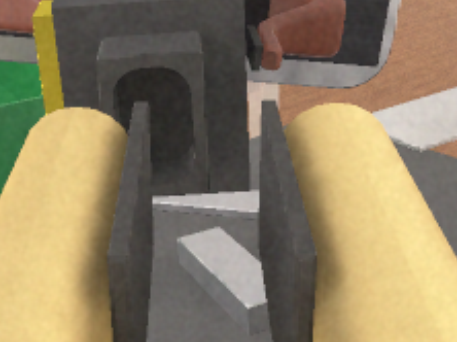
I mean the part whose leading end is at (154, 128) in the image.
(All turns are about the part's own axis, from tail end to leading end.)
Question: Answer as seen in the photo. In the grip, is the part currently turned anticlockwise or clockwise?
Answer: anticlockwise
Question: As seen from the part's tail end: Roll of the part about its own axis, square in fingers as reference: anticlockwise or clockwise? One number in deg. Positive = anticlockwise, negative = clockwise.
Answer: -9
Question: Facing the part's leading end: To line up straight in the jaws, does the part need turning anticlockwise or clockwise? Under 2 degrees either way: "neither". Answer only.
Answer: clockwise
